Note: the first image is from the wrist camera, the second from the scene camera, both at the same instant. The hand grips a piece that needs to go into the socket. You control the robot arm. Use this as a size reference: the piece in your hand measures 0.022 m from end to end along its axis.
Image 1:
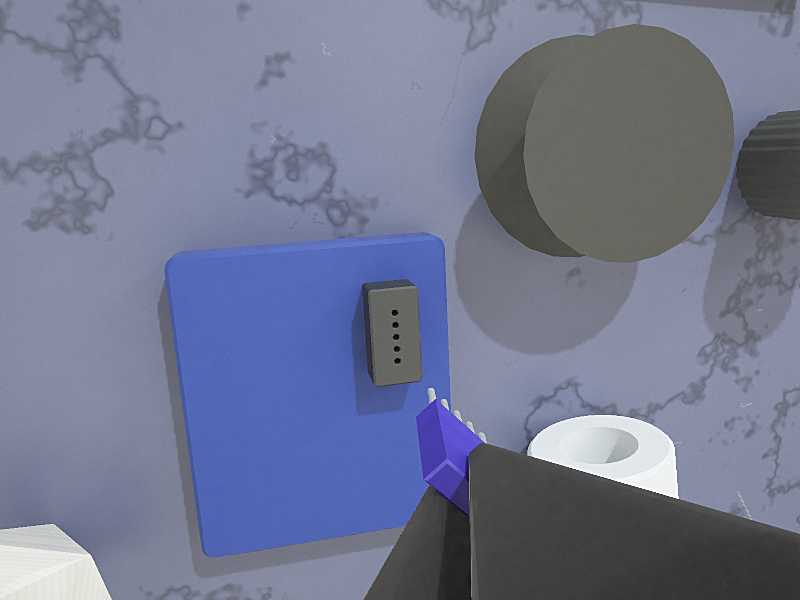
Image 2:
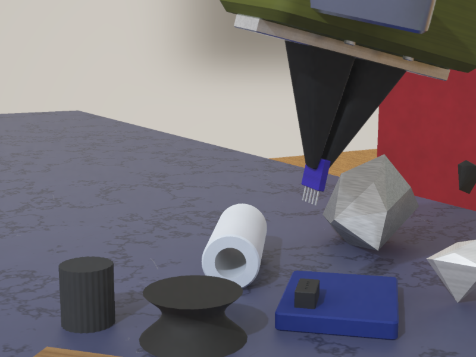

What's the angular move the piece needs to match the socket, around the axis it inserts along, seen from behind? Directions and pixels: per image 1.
43 degrees clockwise

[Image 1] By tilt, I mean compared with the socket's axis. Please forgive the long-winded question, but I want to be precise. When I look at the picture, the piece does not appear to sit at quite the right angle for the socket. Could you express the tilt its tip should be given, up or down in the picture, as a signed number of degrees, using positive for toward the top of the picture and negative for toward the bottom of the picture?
-5°

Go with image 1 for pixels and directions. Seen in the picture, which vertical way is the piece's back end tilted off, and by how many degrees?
Down, 5°

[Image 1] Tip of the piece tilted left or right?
Right
